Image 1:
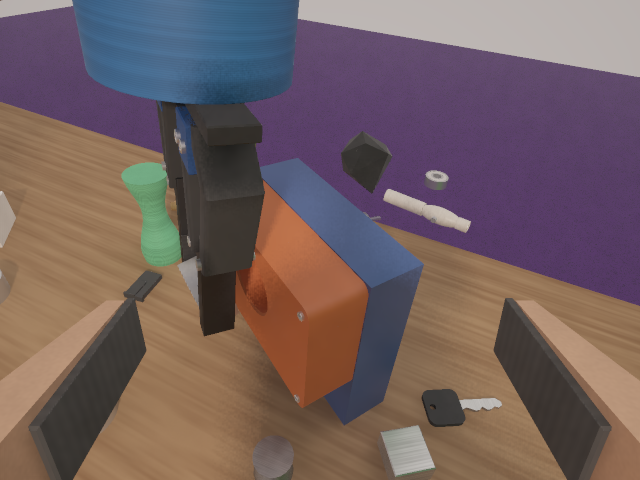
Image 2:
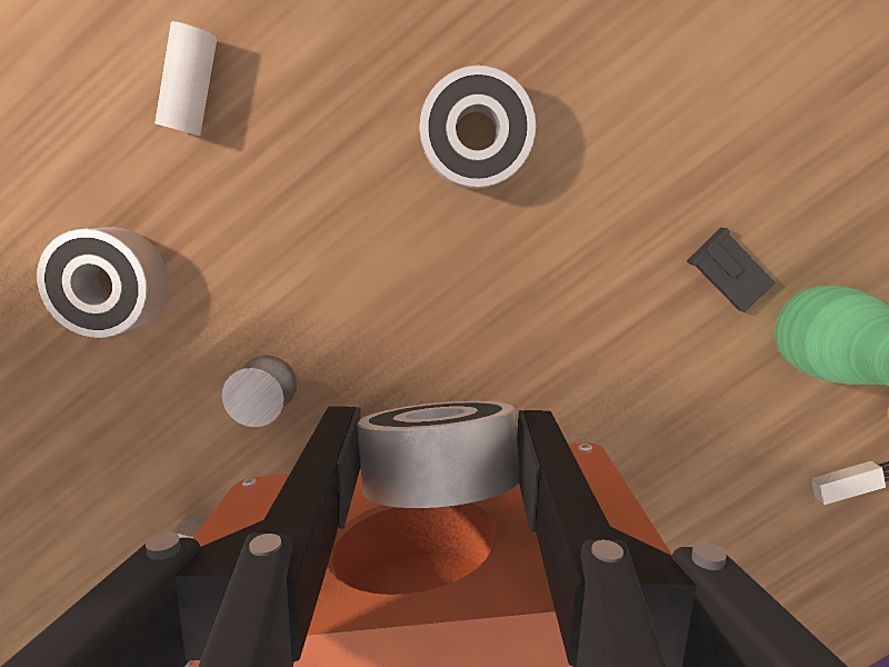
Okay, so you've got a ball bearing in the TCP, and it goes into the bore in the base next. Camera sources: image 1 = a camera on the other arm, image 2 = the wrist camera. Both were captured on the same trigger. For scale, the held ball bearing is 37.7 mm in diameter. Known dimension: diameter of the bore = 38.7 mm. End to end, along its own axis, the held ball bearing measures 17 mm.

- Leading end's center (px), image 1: [222, 282]
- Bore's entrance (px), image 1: [249, 279]
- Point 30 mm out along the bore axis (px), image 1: [194, 300]
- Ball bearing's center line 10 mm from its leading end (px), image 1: [205, 291]
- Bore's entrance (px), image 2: [412, 538]
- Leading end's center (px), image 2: [442, 482]
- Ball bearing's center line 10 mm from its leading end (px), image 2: [438, 441]
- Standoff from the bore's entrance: 12.0 mm
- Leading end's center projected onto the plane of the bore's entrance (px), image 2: [447, 527]
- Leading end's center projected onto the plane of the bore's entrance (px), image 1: [243, 274]
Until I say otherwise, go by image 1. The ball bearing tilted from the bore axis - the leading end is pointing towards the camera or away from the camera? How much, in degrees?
9° towards
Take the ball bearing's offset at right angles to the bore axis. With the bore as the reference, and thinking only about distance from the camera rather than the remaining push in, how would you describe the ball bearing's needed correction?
Closer to the camera
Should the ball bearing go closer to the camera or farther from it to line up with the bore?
Closer
